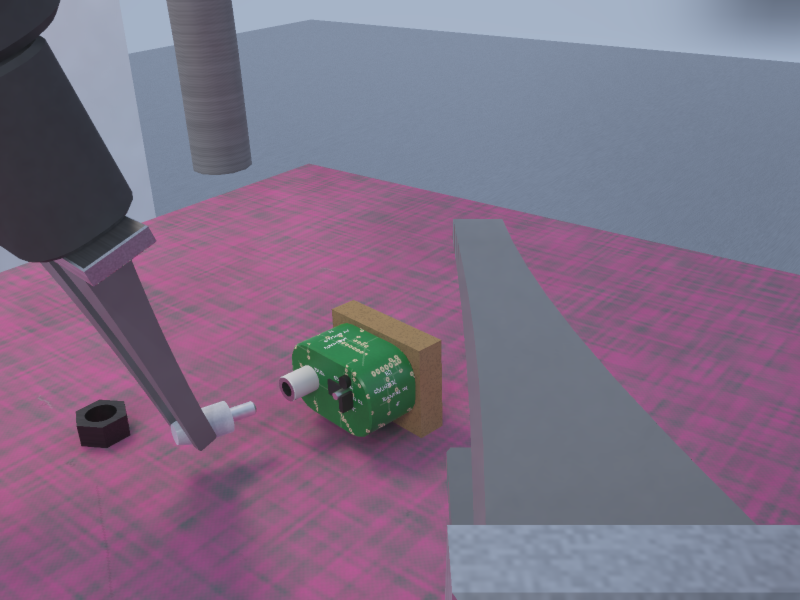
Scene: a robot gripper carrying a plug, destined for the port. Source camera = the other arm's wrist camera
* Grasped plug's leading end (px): (254, 407)
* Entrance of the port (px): (286, 389)
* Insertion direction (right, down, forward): [0.72, -0.32, 0.61]
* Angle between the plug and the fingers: 71 degrees
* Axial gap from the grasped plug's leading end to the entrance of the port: 13.3 mm
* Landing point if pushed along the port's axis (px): (282, 393)
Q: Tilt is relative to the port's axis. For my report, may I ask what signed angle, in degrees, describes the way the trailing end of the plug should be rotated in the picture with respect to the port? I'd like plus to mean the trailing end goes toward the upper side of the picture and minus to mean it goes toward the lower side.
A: -7°
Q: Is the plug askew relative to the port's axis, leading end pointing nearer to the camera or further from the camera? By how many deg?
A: Nearer, 9 degrees
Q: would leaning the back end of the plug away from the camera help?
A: no
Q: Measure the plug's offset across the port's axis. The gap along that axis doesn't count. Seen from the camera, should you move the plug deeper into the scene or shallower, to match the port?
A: Shallower
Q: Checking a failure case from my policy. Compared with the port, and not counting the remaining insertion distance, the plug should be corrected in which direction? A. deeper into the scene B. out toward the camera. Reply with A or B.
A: B
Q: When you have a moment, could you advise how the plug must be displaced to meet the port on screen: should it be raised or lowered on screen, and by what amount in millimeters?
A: Raised, 0.8 mm
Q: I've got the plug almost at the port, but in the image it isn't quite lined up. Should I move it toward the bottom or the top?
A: top
